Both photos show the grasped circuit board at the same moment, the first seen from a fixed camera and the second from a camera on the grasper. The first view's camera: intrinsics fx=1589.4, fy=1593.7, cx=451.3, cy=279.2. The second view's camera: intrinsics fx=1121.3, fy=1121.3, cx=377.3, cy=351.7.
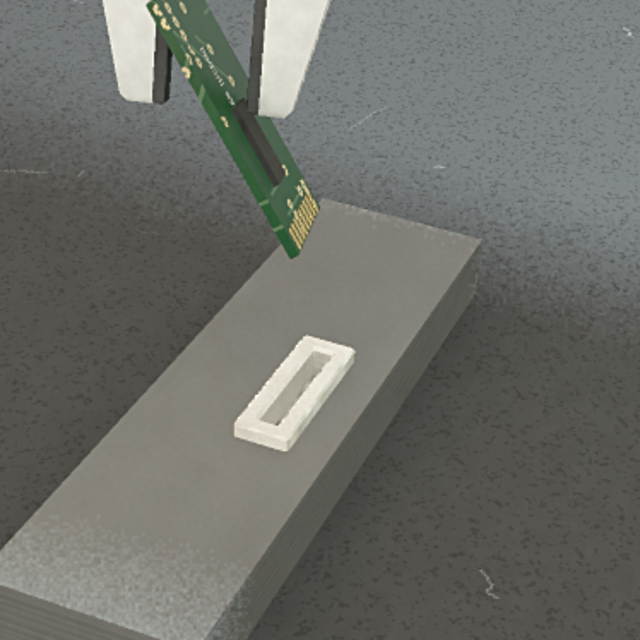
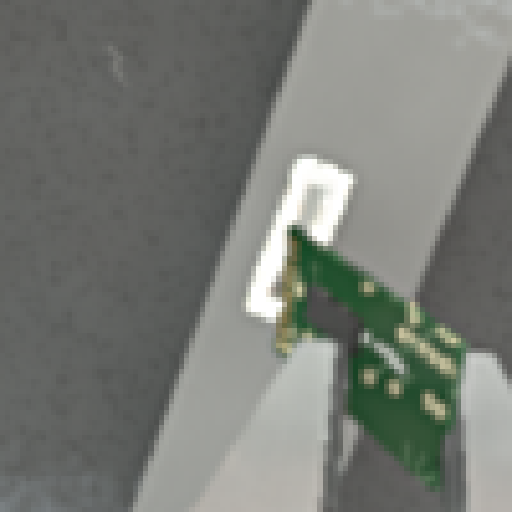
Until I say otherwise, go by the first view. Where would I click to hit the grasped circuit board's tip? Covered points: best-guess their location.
[306, 233]

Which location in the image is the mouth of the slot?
[296, 384]

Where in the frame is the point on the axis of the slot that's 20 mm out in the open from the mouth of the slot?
[301, 282]

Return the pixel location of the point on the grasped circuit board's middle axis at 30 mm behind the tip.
[211, 65]

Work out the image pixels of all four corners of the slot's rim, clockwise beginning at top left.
[314, 347], [332, 352], [278, 423], [258, 417]

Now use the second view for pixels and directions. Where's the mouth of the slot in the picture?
[297, 244]

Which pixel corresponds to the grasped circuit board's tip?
[283, 287]

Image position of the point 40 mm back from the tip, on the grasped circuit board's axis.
[435, 408]

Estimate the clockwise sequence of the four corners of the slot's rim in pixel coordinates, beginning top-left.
[309, 181], [328, 189], [284, 305], [266, 298]

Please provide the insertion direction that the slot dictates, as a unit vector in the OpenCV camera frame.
[-0.01, -0.28, 0.96]

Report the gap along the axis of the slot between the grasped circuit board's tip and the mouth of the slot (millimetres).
29 mm

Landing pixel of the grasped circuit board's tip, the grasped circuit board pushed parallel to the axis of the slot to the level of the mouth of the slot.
[295, 250]

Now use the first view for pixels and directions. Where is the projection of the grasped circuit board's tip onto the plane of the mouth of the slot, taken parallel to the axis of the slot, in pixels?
[299, 380]

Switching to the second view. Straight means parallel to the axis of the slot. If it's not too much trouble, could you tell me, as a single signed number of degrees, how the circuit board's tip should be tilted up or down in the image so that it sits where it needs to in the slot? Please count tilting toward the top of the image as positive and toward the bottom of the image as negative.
-11°

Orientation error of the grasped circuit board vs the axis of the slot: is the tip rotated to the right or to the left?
Left

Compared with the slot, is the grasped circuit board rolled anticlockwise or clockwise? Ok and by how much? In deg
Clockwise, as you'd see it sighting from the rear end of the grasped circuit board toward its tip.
Anticlockwise, 16°

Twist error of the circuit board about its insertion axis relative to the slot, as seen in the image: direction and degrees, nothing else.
counterclockwise 16°
